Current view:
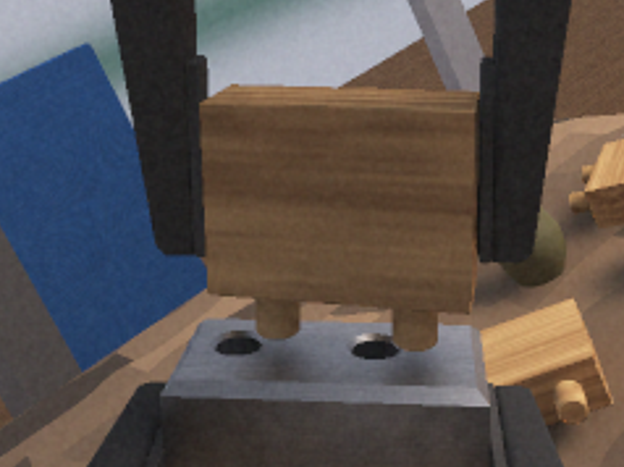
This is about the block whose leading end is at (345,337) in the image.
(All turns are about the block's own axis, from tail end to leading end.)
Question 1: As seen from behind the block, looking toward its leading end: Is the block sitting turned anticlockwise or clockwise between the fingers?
clockwise
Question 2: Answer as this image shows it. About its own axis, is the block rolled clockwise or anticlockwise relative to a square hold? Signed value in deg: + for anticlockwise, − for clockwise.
-7
